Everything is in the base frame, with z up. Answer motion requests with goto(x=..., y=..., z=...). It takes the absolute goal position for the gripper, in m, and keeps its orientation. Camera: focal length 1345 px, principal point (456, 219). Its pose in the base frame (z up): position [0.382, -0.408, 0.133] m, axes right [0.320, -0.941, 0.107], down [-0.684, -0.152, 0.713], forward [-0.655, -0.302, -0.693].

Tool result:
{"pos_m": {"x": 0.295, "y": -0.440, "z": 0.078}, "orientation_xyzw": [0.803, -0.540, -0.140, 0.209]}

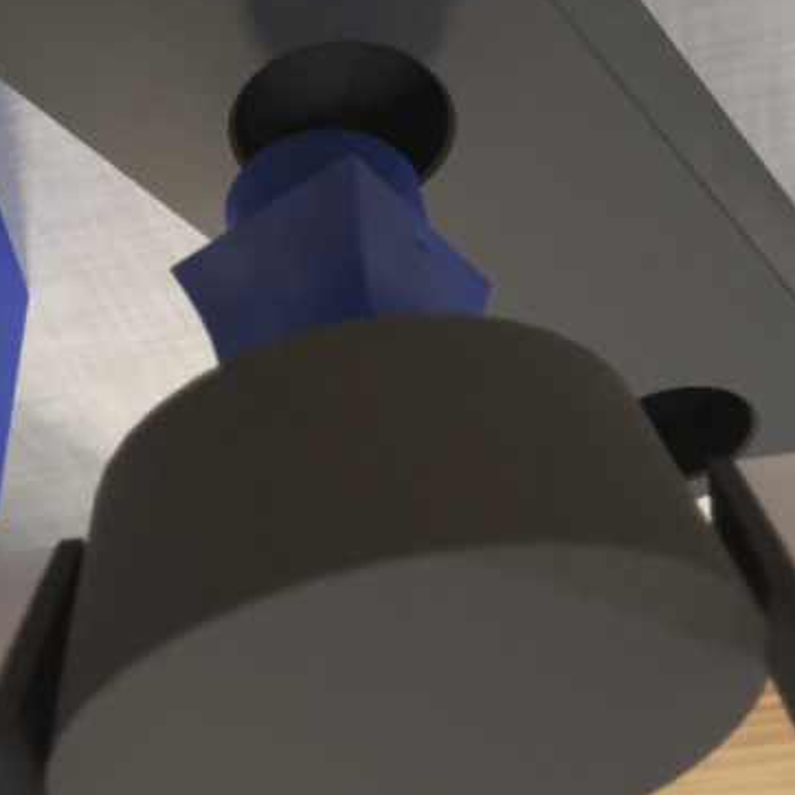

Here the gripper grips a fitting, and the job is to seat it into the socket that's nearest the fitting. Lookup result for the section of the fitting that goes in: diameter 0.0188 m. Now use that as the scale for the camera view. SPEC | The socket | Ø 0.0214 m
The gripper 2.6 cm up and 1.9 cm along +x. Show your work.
Now at {"x": 0.295, "y": -0.440, "z": 0.078}
Move by {"x": 0.019, "y": 0.000, "z": 0.026}
x: 0.295 + 0.019 = 0.314
y: -0.440 + 0.000 = -0.440
z: 0.078 + 0.026 = 0.104
Final answer: goto(x=0.314, y=-0.440, z=0.104)

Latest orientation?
[0.803, -0.540, -0.140, 0.209]
